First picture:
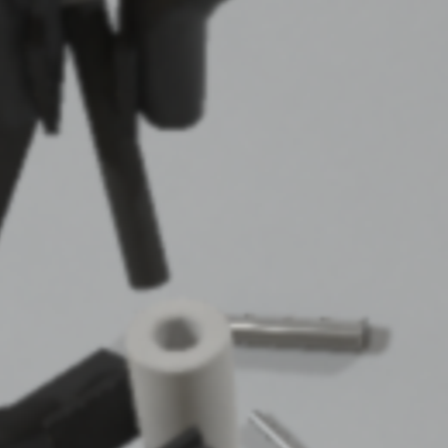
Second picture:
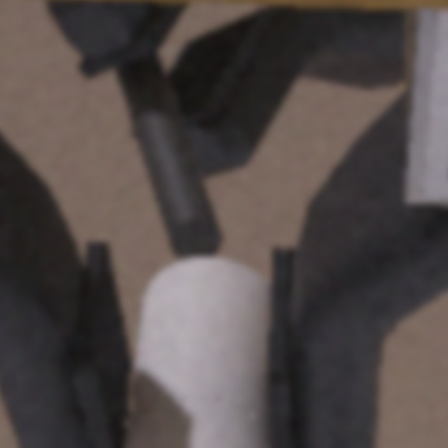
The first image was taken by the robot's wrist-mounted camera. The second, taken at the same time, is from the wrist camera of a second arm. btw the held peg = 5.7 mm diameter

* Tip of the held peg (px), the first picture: x=150, y=281
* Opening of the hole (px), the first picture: x=177, y=332
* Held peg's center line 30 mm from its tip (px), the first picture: x=94, y=51
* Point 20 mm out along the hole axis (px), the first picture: x=162, y=212
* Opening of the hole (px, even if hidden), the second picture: x=215, y=313
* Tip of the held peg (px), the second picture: x=196, y=241
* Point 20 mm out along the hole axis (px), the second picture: x=226, y=184
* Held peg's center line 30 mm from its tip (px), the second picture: x=142, y=78
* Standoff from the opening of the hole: 0.009 m
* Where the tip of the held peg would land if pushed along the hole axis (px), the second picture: x=190, y=298
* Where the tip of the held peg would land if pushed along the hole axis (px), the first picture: x=156, y=328
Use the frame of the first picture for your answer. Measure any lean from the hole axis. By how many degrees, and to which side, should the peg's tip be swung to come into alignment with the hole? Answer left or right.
5 degrees, left
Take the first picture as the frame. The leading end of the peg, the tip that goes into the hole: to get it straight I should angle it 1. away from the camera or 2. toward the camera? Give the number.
1
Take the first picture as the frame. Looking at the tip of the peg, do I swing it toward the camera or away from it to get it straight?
Away
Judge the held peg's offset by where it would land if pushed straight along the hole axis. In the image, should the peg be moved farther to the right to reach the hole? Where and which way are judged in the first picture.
Yes
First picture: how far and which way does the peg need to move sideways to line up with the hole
3 mm right
